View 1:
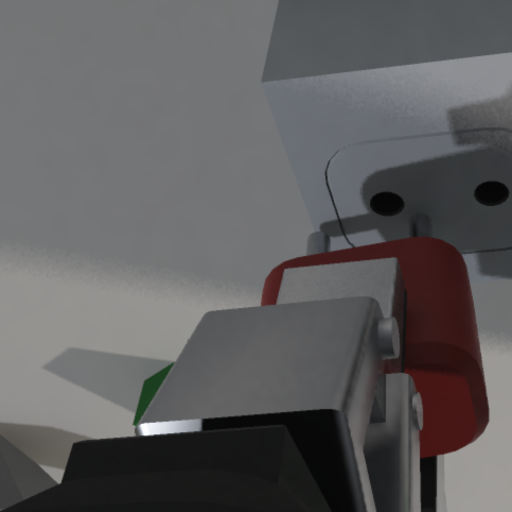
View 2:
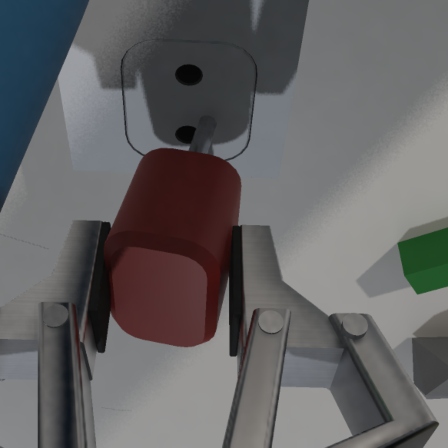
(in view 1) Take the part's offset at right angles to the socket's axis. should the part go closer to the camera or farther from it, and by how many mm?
closer to the camera, 7.6 mm

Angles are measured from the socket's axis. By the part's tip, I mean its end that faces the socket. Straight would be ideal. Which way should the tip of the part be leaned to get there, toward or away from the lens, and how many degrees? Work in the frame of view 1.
Toward the lens, 12°

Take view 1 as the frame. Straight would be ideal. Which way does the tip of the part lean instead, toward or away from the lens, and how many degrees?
Away from the lens, 12°

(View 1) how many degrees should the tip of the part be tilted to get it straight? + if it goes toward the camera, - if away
+12°

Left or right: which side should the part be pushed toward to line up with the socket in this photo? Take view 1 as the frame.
right

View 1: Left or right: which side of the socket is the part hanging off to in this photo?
left

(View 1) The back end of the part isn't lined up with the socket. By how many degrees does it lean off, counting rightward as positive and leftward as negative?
+3°

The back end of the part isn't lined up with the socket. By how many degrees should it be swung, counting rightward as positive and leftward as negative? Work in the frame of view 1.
-3°
